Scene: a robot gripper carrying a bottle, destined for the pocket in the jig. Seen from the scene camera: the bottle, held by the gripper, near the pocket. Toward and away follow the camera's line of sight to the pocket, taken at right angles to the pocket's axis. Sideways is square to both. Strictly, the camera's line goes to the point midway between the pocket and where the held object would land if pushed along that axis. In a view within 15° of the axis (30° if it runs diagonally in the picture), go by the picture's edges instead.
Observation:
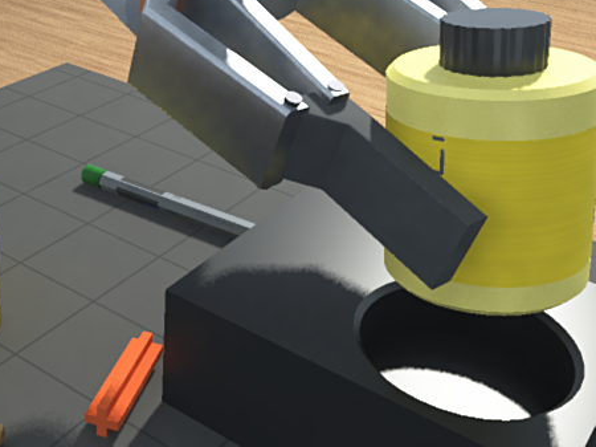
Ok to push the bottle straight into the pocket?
No. Swing the bottle's top 8° right and 5° towards the camera, pivoting on its leading end. Then push it straight in.
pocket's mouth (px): [465, 339]
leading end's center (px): [482, 270]
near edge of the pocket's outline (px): [451, 406]
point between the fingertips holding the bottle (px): [533, 218]
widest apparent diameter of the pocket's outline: 223 px
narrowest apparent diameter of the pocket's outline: 123 px
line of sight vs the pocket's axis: 54°
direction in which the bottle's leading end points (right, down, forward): [0.06, 0.95, 0.30]
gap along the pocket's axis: 25 mm
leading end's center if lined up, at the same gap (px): [481, 266]
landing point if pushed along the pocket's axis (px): [467, 344]
